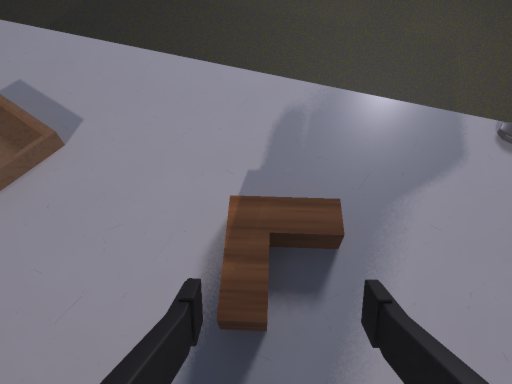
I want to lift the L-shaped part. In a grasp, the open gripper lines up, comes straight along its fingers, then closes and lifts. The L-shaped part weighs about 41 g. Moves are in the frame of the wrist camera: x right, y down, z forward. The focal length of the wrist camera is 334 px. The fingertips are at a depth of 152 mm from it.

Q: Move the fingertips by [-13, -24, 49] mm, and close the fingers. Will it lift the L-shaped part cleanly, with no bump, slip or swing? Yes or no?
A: Yes

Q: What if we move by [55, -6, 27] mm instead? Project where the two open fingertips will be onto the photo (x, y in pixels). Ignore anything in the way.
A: [311, 273] and [448, 274]

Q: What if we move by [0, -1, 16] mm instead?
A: [207, 288] and [352, 289]

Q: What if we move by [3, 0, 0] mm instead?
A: [209, 300] and [369, 301]

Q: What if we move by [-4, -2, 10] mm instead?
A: [197, 288] and [347, 289]

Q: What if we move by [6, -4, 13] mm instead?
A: [217, 283] and [365, 284]

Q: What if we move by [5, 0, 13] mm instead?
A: [216, 291] and [364, 292]

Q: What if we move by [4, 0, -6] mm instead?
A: [208, 304] and [375, 305]
